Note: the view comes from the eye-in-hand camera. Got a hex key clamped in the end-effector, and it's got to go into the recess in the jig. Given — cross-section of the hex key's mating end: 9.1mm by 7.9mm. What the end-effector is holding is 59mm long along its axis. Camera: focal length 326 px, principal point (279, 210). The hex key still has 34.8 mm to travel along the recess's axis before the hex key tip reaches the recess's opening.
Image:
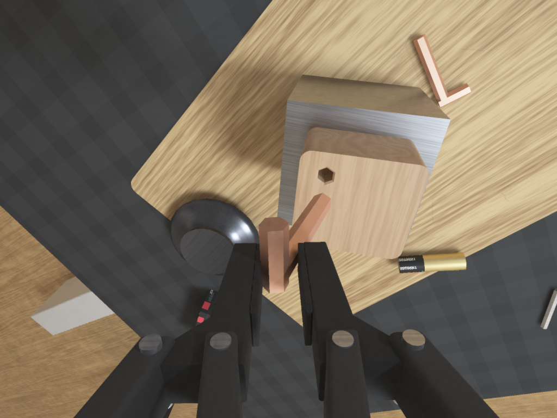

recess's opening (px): (325, 175)
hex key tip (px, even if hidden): (322, 201)
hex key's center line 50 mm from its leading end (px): (280, 265)
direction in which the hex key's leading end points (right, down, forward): [0.39, -0.46, 0.80]
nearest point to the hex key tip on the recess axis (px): (322, 208)
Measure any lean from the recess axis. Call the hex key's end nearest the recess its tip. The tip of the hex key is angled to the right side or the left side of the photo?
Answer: It is angled to the right side.
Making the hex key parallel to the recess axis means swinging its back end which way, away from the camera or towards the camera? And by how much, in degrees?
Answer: away, 2°
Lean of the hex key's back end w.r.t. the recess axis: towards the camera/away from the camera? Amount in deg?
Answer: towards, 2°
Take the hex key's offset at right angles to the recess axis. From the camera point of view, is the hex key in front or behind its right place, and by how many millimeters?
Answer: In front, 3.9 mm
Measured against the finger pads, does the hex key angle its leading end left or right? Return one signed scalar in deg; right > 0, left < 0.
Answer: +23
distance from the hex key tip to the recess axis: 3.9 mm
